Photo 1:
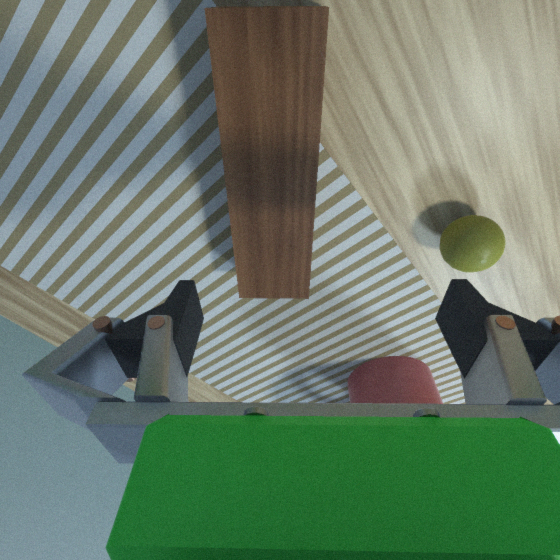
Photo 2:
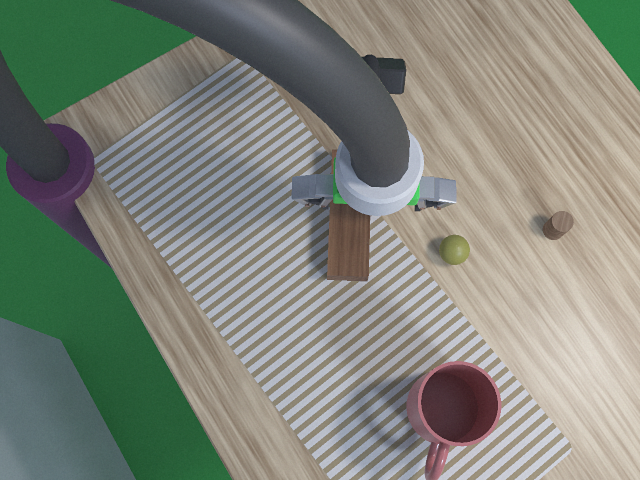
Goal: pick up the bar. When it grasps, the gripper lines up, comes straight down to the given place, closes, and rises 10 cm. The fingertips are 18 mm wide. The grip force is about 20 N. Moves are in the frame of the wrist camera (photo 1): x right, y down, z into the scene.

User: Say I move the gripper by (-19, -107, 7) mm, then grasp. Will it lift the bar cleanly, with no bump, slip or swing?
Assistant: Yes

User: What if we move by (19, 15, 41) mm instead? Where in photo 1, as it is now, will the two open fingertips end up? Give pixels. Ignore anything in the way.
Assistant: (261, 326) and (439, 326)
